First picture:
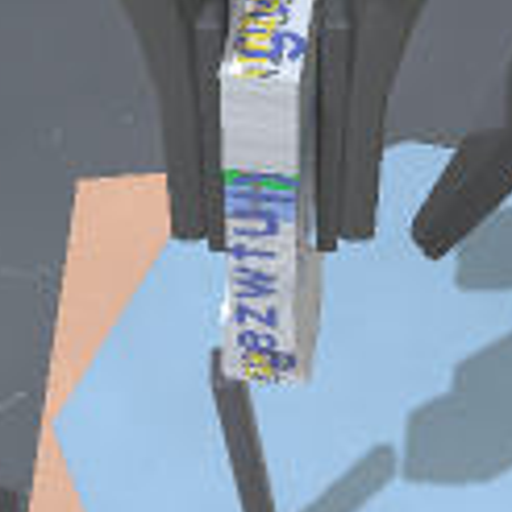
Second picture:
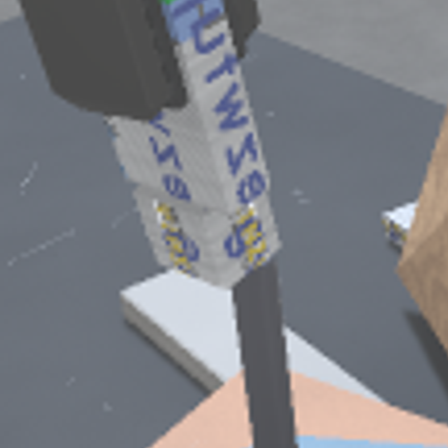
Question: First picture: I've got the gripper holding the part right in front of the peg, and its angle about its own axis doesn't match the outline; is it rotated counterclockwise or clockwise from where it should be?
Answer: It's rotated 8° clockwise from where it should be.
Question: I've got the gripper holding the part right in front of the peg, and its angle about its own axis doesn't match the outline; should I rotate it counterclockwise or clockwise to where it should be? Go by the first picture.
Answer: Rotate it 8° counterclockwise.
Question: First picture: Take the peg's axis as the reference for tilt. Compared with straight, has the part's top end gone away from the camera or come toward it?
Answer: Toward
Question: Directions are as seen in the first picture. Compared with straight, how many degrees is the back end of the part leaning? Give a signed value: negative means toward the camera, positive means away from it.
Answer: -5°
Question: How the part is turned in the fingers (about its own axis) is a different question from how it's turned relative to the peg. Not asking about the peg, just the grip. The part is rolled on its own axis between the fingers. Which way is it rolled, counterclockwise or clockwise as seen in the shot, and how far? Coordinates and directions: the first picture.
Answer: Clockwise, 8°
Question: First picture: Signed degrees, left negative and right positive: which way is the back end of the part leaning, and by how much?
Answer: +6°
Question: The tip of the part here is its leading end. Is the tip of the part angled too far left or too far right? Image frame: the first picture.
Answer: Too far left
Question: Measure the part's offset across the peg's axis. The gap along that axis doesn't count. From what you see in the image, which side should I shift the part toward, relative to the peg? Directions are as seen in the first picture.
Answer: The left
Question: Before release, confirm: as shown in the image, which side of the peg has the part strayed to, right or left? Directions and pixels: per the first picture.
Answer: Right
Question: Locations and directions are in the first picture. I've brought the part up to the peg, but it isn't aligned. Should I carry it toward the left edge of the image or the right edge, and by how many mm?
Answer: The left edge, 5.4 mm
